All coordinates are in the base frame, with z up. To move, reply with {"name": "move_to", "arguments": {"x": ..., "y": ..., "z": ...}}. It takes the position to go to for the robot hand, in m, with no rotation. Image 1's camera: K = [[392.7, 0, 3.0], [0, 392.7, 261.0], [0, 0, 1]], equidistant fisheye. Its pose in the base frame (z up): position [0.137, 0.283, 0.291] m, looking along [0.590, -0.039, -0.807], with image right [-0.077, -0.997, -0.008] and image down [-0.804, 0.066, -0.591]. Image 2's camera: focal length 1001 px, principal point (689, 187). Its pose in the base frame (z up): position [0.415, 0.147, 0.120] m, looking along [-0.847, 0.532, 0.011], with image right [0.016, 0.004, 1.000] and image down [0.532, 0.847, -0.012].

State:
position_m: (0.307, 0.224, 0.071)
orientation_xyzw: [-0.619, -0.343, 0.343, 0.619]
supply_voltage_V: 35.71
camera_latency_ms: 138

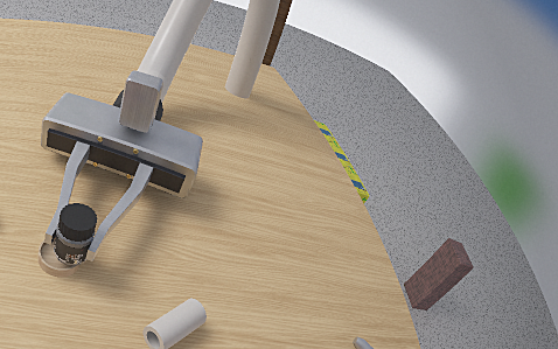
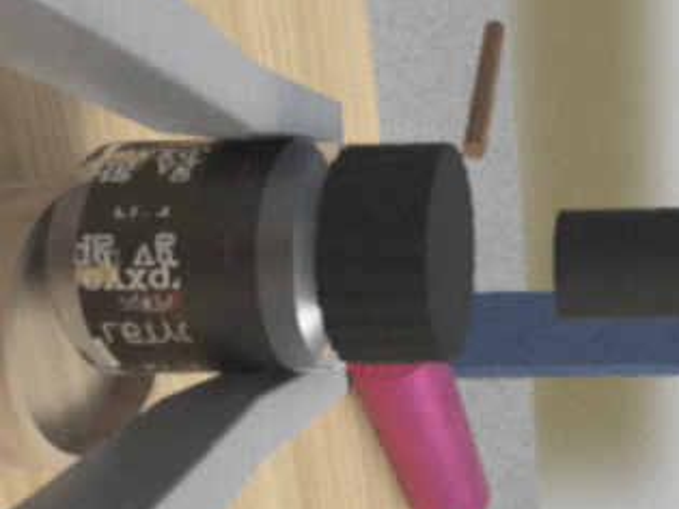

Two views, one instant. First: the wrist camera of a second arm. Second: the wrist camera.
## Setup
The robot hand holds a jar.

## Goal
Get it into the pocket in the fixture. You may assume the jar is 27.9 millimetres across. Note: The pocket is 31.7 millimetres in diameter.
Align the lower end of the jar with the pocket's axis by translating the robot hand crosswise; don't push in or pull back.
{"name": "move_to", "arguments": {"x": 0.310, "y": 0.232, "z": 0.071}}
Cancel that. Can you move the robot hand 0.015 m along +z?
{"name": "move_to", "arguments": {"x": 0.307, "y": 0.224, "z": 0.086}}
